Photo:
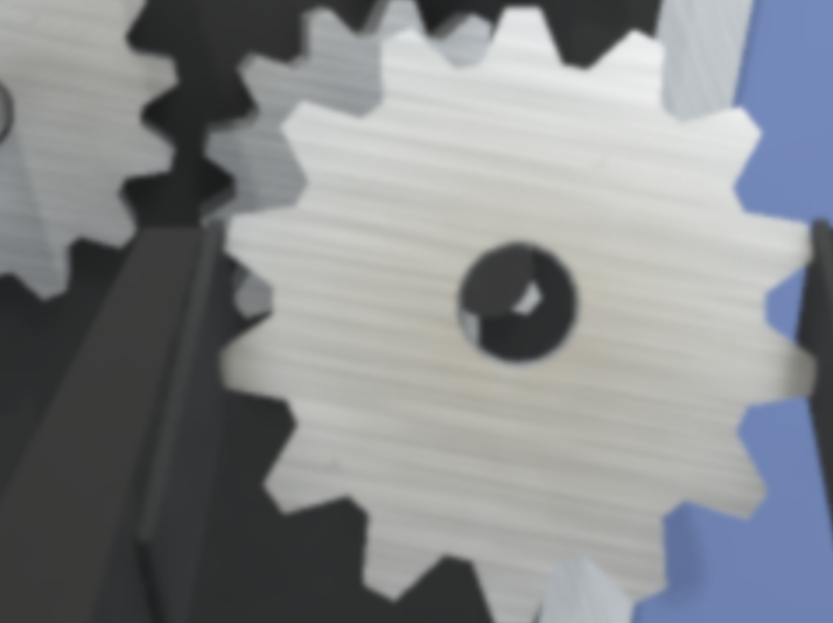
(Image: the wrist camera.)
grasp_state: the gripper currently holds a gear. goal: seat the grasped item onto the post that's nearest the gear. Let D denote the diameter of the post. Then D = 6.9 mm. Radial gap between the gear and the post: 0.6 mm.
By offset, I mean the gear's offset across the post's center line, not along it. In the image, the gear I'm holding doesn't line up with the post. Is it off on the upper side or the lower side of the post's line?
lower
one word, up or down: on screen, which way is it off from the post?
down
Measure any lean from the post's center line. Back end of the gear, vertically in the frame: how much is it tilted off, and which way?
12°, up
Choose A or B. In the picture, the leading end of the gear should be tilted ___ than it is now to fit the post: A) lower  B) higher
B
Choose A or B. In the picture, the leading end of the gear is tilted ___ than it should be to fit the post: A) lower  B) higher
A
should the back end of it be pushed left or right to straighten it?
right
